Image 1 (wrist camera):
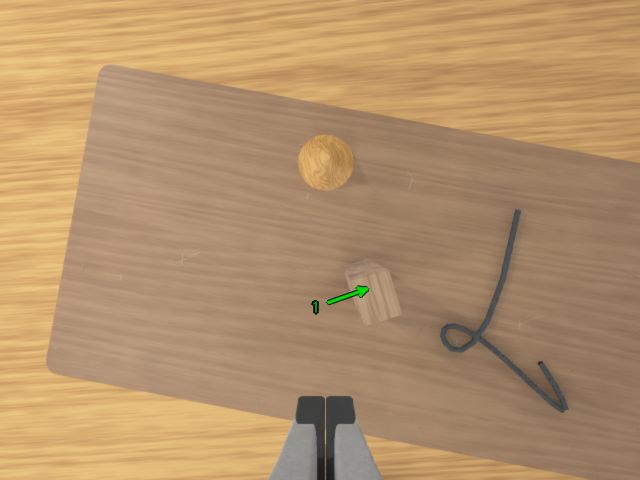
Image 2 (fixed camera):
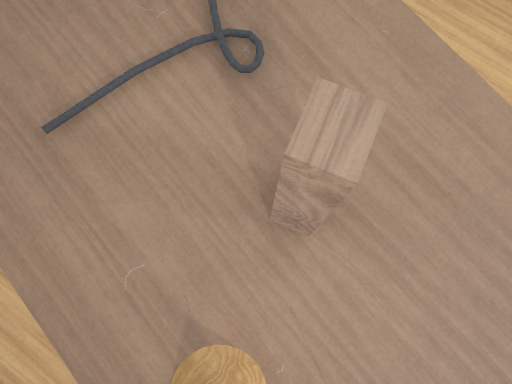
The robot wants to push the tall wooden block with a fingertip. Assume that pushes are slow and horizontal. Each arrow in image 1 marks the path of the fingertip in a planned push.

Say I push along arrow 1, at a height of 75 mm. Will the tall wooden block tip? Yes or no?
Yes
